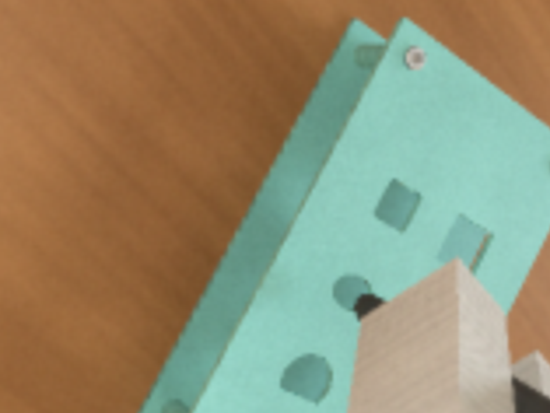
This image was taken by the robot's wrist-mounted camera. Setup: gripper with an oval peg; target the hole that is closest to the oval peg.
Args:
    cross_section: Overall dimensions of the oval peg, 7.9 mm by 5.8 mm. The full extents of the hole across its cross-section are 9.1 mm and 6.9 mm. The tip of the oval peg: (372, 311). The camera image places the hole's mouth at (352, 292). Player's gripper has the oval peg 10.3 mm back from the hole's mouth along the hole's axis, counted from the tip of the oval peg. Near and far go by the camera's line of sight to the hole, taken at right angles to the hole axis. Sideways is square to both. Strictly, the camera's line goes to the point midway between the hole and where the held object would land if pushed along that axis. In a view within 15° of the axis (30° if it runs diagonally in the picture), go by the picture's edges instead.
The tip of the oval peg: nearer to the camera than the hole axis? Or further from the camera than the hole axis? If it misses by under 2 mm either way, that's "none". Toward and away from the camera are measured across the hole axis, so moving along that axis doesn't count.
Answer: none
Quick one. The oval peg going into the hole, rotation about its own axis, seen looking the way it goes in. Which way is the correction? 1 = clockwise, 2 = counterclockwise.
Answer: 2
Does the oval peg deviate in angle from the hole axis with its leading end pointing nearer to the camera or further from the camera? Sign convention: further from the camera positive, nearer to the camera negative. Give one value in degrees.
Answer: 9.5
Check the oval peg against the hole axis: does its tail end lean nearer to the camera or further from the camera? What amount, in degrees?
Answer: Nearer, 9.5 degrees
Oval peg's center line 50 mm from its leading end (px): (500, 395)
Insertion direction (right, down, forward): [-0.55, -0.17, 0.82]
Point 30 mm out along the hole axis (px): (438, 335)
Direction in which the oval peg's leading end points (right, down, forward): [-0.41, -0.13, 0.90]
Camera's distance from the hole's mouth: 17.5 cm
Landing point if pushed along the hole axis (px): (345, 298)
